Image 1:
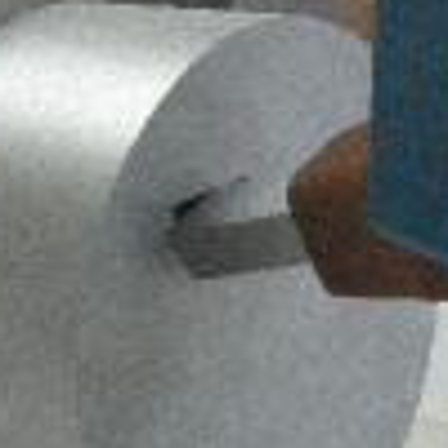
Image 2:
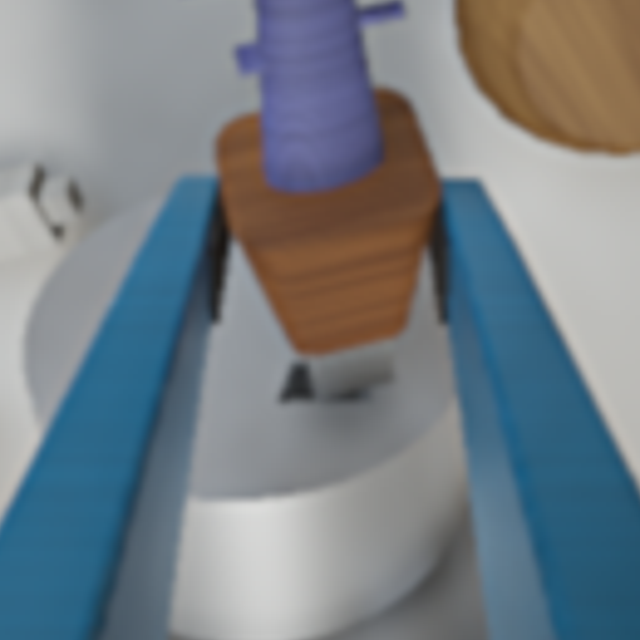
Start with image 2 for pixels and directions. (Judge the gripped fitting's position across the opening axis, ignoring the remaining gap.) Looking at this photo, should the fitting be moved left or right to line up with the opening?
It should be moved left.
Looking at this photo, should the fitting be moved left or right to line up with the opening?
It should be moved left.
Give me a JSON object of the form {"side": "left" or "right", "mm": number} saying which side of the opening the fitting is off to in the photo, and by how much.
{"side": "right", "mm": 3.8}
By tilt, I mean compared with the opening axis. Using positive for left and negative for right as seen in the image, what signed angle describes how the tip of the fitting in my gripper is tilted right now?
-3°
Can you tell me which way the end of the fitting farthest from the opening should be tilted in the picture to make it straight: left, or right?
Right
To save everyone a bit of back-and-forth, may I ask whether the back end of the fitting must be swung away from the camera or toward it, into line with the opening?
Away
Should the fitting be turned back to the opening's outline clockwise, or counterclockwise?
clockwise
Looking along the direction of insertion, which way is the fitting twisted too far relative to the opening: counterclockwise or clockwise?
counterclockwise
